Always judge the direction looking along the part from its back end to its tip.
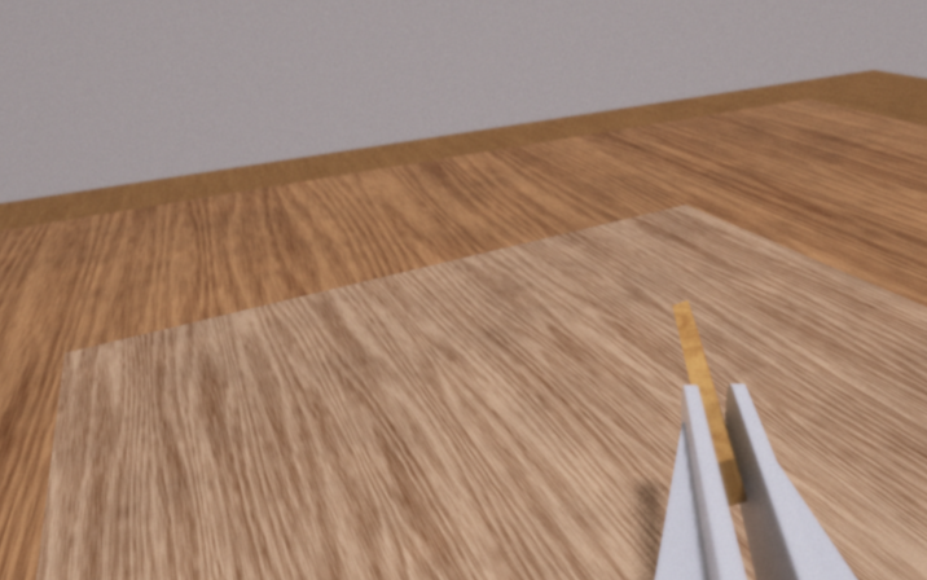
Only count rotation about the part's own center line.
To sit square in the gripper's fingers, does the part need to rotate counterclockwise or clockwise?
clockwise
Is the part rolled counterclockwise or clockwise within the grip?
counterclockwise
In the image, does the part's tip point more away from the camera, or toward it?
away
